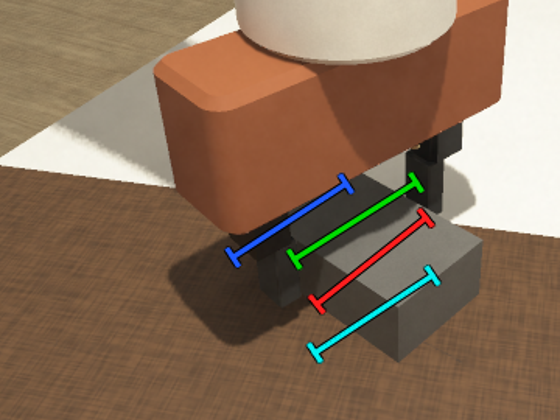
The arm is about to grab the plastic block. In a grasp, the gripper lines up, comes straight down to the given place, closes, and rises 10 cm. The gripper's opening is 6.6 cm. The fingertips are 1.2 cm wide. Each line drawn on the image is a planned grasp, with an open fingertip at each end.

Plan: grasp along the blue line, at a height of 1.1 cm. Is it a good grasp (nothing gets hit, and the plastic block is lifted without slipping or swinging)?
Yes.
